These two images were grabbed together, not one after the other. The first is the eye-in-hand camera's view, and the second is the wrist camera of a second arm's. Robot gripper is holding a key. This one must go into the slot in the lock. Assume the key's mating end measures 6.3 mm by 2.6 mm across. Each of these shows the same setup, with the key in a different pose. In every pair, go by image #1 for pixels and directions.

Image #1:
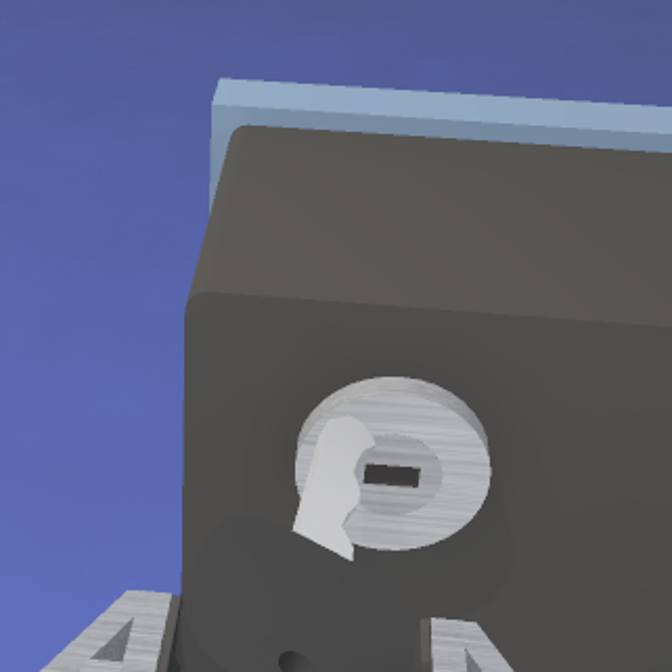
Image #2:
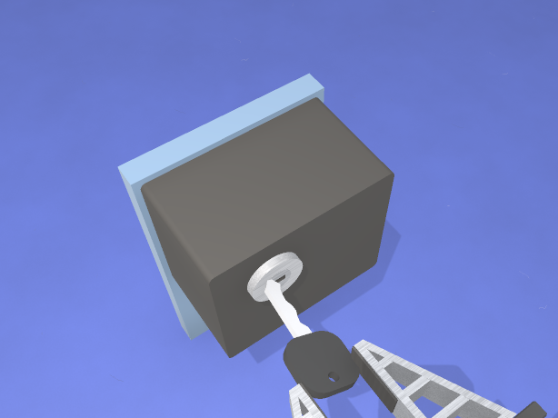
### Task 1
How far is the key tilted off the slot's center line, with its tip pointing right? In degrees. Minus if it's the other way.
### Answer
5
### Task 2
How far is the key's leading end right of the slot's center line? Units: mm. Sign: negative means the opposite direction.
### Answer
-5

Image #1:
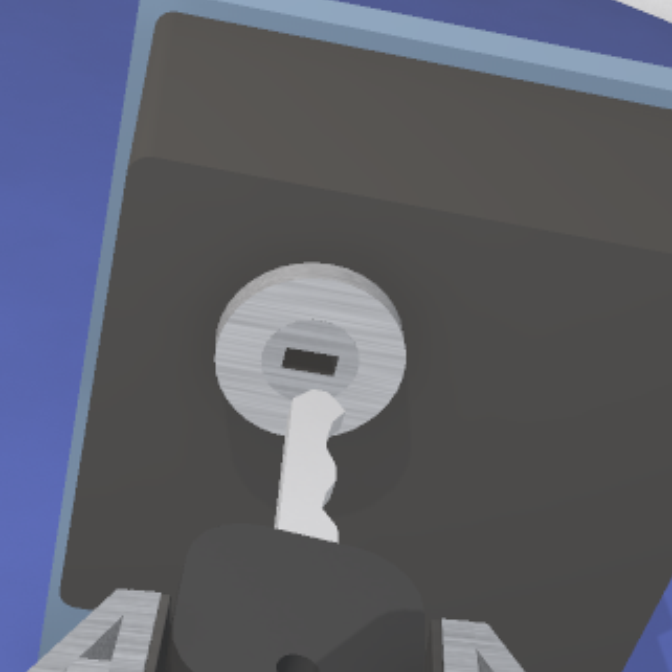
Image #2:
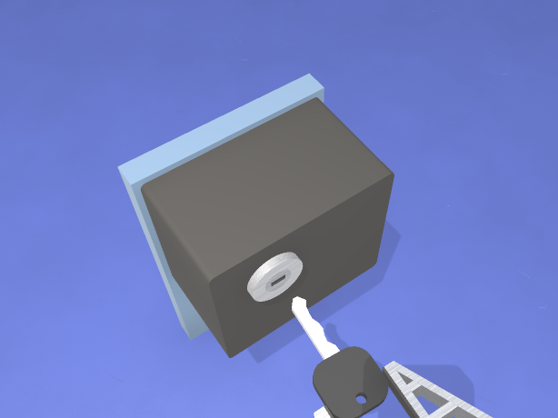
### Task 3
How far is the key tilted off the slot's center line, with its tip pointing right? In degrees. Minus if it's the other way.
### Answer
5
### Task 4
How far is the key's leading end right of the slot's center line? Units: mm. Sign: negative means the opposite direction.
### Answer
1

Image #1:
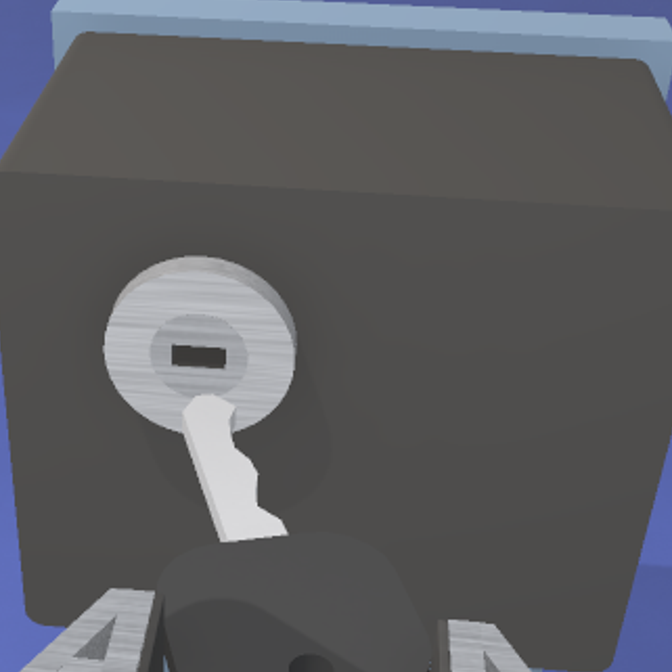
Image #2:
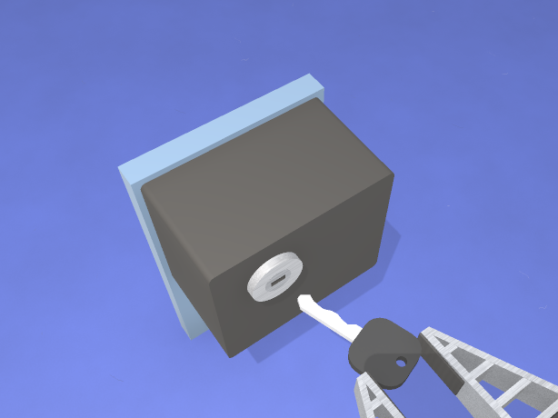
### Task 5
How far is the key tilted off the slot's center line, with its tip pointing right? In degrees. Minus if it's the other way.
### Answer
-18
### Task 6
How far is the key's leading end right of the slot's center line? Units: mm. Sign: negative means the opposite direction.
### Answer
2

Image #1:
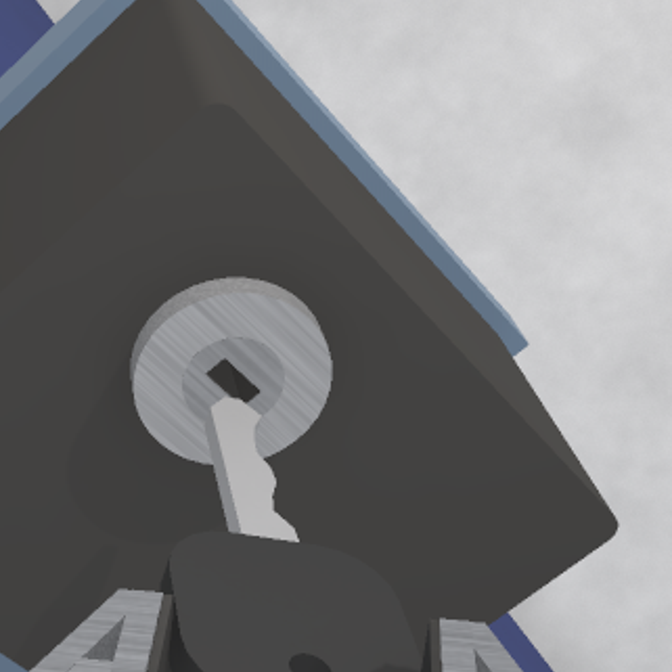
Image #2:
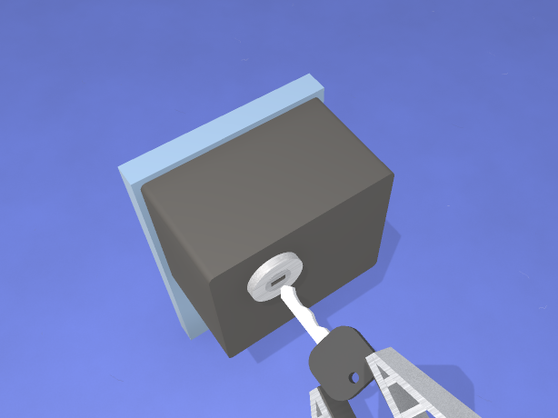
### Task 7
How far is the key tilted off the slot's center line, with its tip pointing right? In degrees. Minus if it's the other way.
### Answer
0
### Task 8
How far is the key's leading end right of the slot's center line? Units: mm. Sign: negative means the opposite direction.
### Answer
-1

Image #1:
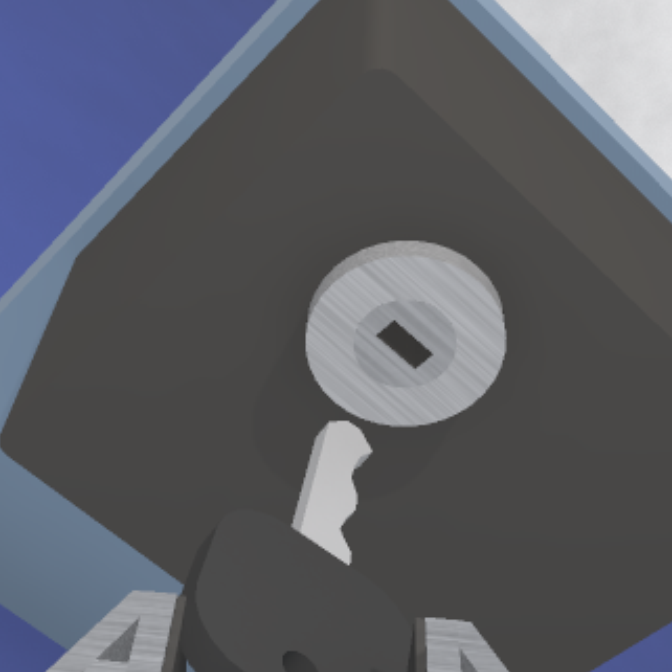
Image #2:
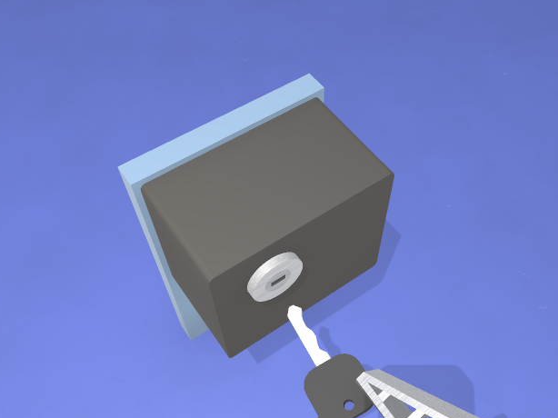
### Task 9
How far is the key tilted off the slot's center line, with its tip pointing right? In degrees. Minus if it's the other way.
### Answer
5
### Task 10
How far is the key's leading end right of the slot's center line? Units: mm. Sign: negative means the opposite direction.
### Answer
-7
